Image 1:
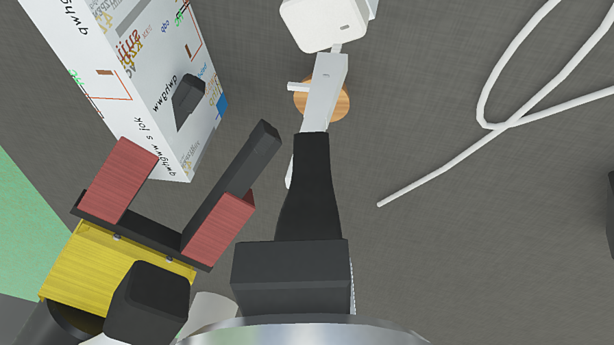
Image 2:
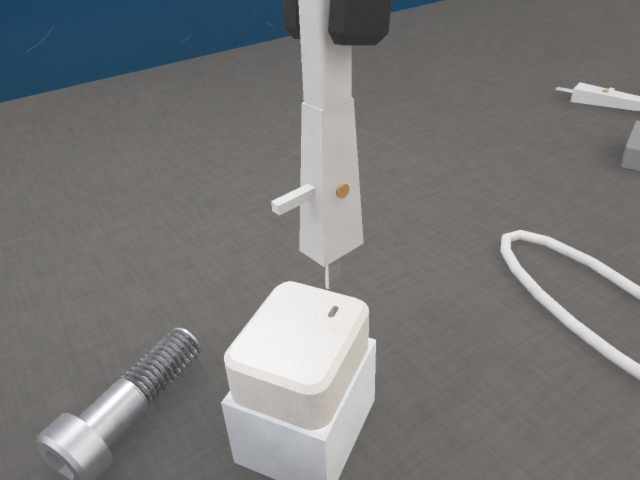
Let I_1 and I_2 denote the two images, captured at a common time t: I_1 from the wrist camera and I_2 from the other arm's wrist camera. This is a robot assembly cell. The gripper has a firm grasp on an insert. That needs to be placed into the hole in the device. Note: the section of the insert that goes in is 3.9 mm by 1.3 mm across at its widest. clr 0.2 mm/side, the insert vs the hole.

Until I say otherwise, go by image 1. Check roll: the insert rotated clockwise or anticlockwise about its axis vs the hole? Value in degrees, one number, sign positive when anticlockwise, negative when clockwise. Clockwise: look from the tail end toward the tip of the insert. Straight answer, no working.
-24
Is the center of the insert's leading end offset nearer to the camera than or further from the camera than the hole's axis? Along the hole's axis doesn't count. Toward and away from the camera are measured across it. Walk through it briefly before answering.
Image 1: tip at (337, 44), hole at (344, 27)
Image 2: tip at (332, 284), hole at (333, 311)
Let g be the gap along the axis, d the offset away from image 1's camera, and s the offset to the right in image 1
s ≈ -0.8 mm
In image 1 it looks 7.2 mm out along the axis: 0.55 g + 0.83 d = 7.2
In image 2 it looks 6.2 mm out along the axis: 0.73 g - 0.6 d + 0.31 s = 6.2
Solving: g = 10.3 mm, d = 1.8 mm
Final answer: Further
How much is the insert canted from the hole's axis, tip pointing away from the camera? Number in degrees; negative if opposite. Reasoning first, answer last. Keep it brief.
If it were straight, the insert would be seen about 36° from end-on
It's seen about 37° from end-on
Its tail end leans 37 - 36 = 1° further from the camera, so its tip points nearer to the camera
Final answer: -1
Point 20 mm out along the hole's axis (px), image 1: (336, 56)
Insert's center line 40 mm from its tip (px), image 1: (318, 112)
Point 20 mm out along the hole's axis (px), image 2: (330, 246)
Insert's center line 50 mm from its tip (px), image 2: (327, 74)
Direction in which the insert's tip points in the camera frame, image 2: [0.04, 0.81, 0.59]
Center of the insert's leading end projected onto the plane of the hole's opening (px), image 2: (333, 317)
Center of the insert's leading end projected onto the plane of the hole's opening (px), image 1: (341, 30)
